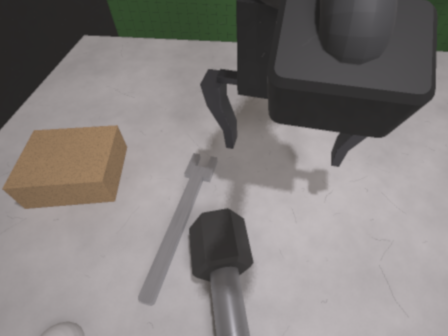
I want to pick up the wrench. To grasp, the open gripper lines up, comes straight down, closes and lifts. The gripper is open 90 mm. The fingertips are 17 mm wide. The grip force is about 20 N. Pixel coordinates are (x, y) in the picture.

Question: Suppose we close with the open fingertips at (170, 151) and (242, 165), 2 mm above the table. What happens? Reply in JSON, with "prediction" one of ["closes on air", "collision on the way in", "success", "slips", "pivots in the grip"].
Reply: {"prediction": "success"}
